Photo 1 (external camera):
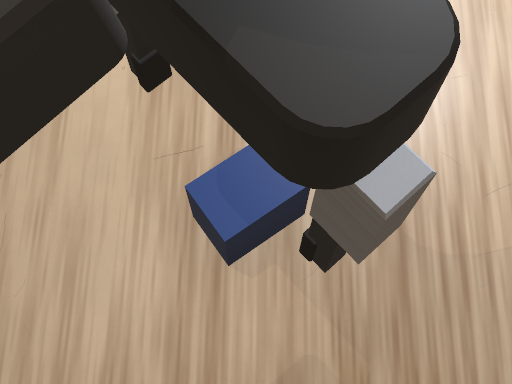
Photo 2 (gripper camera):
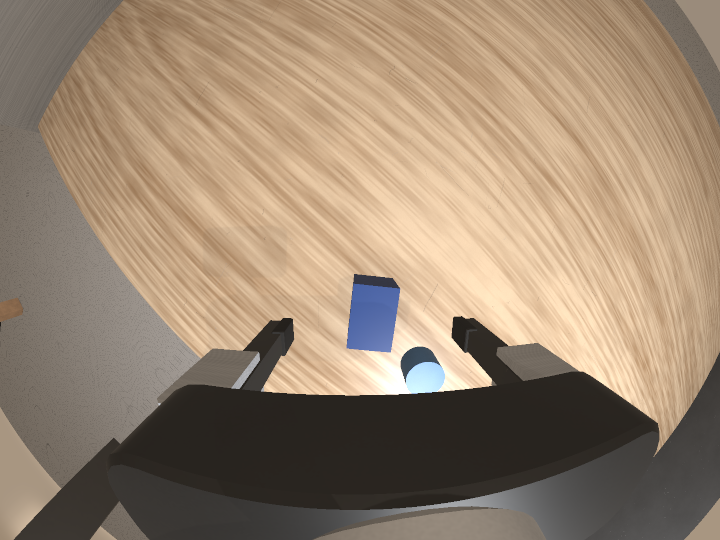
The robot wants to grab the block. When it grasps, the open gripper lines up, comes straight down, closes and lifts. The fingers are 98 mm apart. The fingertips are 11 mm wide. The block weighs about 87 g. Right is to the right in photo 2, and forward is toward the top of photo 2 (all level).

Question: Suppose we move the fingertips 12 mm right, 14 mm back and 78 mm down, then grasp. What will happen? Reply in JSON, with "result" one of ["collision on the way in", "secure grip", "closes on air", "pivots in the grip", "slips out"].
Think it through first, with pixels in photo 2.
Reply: Open fingertips: (326, 315) and (436, 313)
Their height above the table: 24 mm
Way in: clear.
The fingers overlap it by 25 mm from their tips.
Width at the pads: 36 mm
Once gripped, the pads press on it head-on.
Weight: about 87 g
Center of mass: (371, 310), 4 mm horizontally from the middle of where it's gripped
The pads can hold that.
Answer: {"result": "secure grip"}
